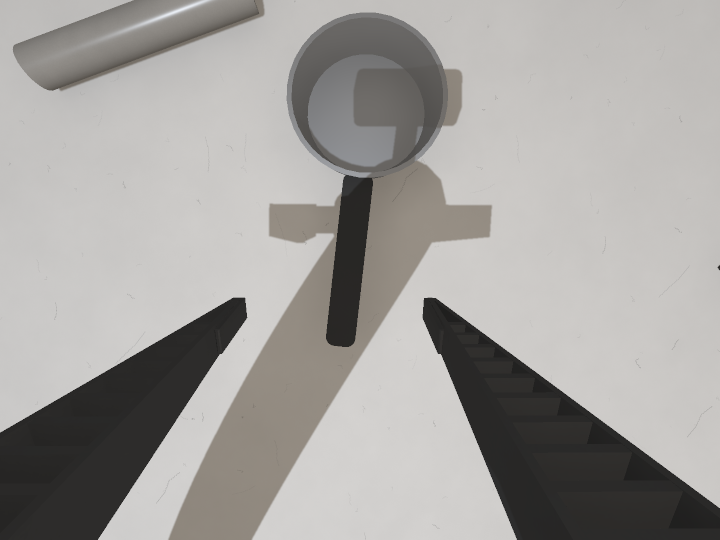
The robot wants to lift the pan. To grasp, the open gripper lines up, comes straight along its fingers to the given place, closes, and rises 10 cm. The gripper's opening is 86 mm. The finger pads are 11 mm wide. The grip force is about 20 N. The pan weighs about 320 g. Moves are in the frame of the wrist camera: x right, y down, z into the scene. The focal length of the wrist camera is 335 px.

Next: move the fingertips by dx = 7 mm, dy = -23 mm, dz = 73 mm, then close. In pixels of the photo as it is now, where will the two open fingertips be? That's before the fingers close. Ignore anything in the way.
(291, 263) and (413, 264)

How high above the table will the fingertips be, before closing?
42 mm

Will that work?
No
